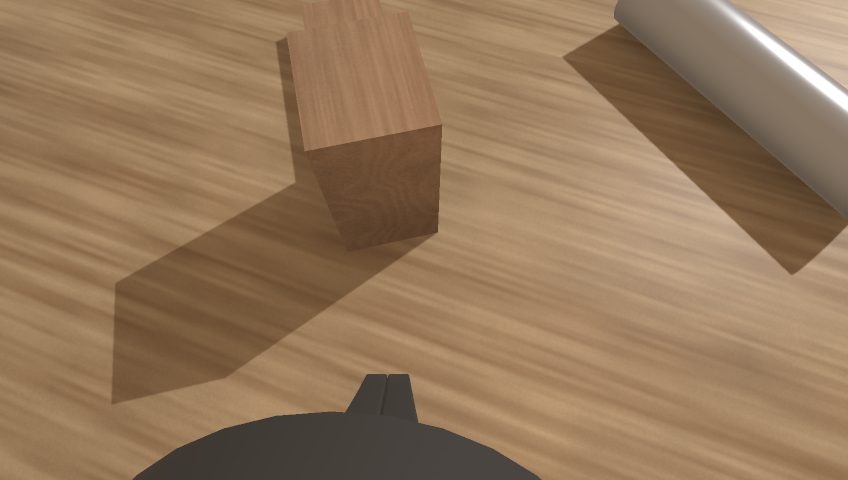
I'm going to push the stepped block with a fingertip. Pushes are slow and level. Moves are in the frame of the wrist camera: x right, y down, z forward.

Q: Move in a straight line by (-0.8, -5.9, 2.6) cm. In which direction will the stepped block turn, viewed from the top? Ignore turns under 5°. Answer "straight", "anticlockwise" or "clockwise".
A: straight

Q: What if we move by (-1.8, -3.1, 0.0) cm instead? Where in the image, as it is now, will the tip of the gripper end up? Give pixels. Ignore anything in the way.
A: (314, 255)

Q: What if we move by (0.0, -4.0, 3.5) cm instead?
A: (396, 224)

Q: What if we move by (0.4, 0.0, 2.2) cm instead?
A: (406, 359)

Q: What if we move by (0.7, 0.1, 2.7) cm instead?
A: (417, 360)
